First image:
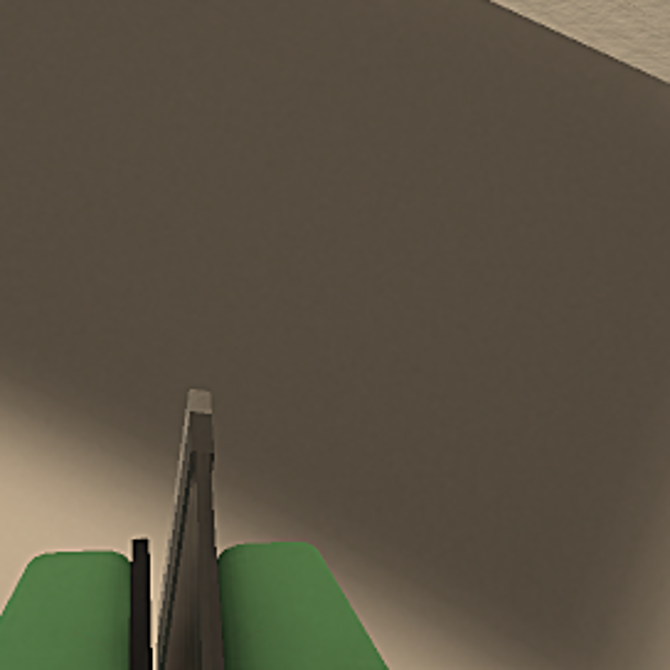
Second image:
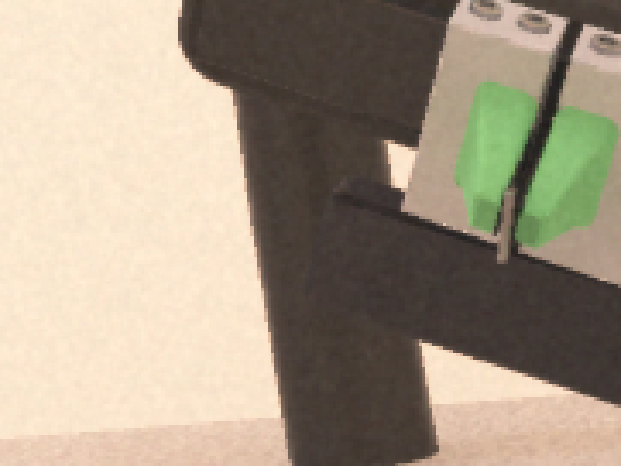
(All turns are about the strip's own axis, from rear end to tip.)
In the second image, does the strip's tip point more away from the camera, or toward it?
toward
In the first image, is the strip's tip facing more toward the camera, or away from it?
away
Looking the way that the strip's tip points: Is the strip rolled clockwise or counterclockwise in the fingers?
clockwise
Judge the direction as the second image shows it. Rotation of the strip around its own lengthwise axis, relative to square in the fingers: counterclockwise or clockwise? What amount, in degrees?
10° counterclockwise
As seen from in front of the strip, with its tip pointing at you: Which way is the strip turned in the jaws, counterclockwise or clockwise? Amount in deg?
10° counterclockwise
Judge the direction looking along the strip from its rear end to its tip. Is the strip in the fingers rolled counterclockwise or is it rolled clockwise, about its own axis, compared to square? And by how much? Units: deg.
10° clockwise
